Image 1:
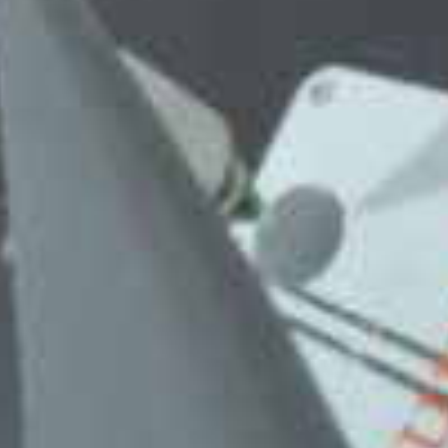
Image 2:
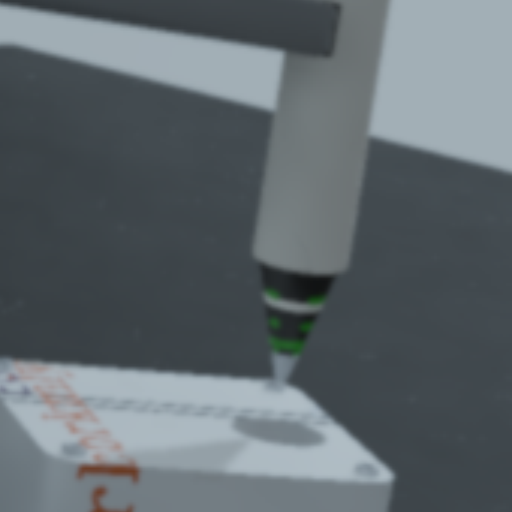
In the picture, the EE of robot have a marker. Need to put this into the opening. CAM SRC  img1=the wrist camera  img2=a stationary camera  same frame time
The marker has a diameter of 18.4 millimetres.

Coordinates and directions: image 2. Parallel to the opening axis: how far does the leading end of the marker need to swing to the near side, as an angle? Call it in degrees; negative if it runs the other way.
2
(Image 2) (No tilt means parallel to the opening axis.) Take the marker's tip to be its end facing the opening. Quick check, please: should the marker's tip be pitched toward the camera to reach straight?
Yes
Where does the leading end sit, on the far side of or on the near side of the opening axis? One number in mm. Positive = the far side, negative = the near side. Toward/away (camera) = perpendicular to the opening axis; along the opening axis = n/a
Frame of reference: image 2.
-0.4
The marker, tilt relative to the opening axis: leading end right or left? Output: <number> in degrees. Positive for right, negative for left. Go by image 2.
1
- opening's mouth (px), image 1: [297, 235]
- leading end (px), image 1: [269, 221]
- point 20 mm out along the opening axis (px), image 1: [226, 198]
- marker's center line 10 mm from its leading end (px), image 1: [235, 199]
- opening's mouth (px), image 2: [278, 431]
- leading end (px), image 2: [280, 382]
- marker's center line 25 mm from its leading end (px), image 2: [300, 257]
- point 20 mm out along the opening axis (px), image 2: [296, 331]
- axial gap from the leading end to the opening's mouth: 9.8 mm
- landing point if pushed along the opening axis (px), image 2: [271, 431]
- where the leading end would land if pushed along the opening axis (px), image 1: [303, 238]
